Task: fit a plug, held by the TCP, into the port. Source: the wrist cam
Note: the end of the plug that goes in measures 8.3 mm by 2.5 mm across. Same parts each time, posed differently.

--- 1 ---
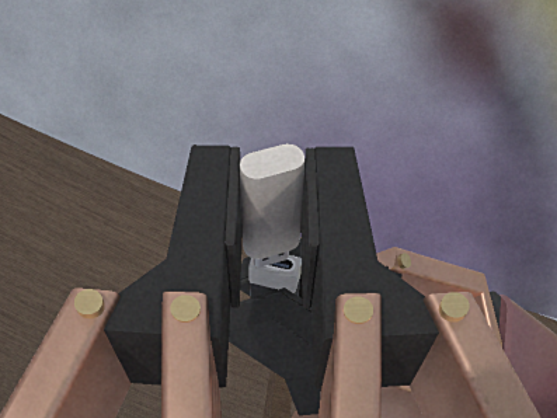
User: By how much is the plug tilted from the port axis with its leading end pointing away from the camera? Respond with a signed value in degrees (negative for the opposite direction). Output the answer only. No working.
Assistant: 0.0
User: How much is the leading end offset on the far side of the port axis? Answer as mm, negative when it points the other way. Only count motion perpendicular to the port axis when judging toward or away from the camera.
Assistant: -3.6
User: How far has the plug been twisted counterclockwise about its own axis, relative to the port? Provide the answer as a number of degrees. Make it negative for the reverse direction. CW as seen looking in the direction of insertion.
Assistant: 34.9
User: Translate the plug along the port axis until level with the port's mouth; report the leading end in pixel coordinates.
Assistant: (271, 274)
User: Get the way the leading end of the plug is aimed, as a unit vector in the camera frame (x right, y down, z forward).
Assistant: [-0.01, 0.76, 0.65]

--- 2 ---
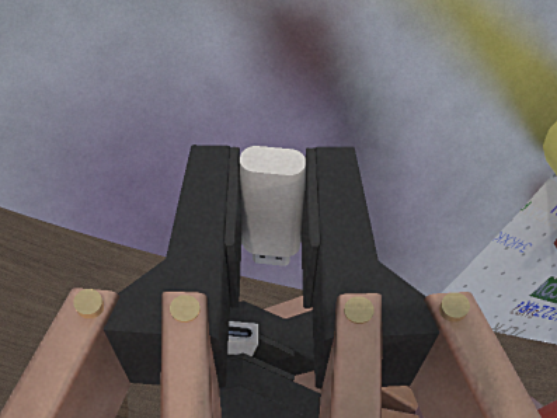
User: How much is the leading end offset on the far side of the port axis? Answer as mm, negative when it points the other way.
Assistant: 9.2
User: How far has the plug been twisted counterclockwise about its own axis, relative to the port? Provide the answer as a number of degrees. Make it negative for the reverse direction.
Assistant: -6.4
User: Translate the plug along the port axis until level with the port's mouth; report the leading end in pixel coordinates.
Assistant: (253, 304)
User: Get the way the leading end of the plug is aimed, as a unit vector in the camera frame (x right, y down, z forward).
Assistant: [-0.01, 0.77, 0.64]

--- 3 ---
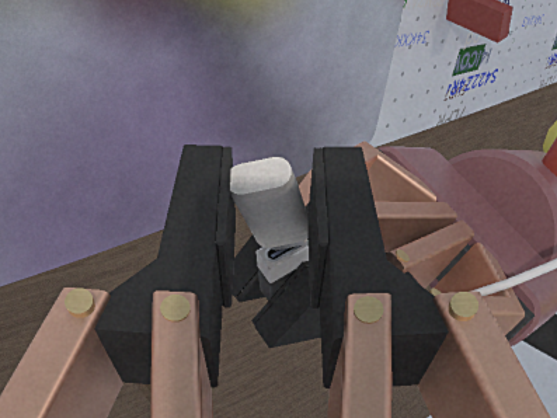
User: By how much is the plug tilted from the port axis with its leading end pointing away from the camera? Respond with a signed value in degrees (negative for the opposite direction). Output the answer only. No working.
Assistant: 6.3
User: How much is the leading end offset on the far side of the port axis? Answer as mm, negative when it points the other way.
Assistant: 0.8
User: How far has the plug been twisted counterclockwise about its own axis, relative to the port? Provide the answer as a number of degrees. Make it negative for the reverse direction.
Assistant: -25.7
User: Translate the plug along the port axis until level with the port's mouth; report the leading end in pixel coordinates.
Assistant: (288, 244)
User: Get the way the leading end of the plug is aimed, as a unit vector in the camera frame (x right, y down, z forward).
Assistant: [0.18, 0.61, 0.77]

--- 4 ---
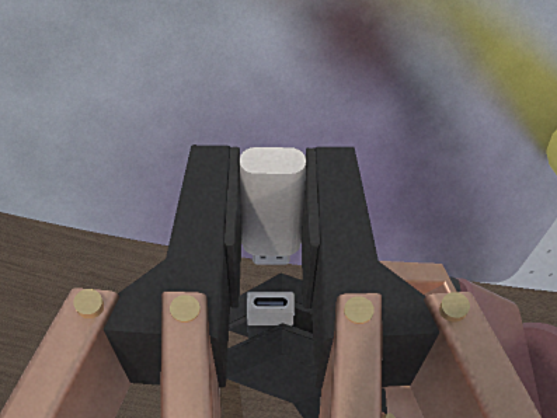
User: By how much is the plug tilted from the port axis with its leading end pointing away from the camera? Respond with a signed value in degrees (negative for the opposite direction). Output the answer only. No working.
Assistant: 0.0
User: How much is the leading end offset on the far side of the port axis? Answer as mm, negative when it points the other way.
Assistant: 0.0
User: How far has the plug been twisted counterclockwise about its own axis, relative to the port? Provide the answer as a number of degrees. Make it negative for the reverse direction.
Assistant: 0.0
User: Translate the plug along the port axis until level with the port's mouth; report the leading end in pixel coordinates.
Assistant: (270, 302)
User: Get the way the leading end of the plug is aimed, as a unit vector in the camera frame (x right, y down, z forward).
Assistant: [-0.01, 0.77, 0.64]

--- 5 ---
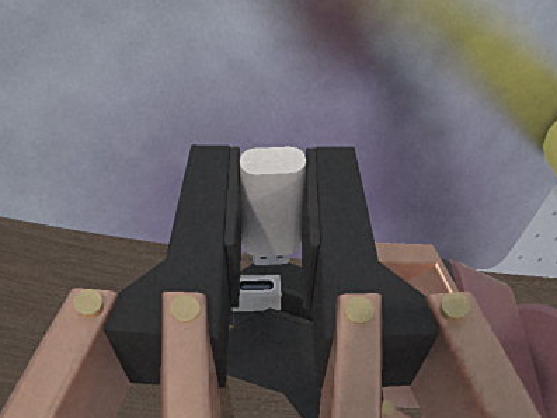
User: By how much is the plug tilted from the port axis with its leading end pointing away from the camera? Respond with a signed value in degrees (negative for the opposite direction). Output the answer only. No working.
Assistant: 0.0
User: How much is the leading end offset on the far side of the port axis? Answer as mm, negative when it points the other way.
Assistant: 0.8
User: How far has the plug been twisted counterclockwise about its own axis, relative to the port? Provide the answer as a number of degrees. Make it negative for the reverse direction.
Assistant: 1.7
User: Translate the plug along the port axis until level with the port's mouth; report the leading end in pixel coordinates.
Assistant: (270, 282)
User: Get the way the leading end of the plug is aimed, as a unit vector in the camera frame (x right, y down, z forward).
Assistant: [-0.01, 0.77, 0.64]

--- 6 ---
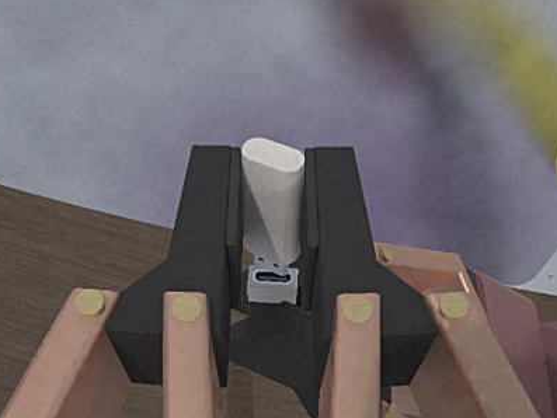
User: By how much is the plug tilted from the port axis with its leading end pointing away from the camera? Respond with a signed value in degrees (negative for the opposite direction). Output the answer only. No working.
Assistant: -5.2
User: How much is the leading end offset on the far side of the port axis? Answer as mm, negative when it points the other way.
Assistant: -3.1
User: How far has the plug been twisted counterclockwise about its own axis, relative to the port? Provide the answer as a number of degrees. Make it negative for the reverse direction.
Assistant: -23.1
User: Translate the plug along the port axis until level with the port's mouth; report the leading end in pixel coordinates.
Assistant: (270, 288)
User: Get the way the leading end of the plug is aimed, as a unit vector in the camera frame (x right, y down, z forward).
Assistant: [-0.01, 0.82, 0.57]
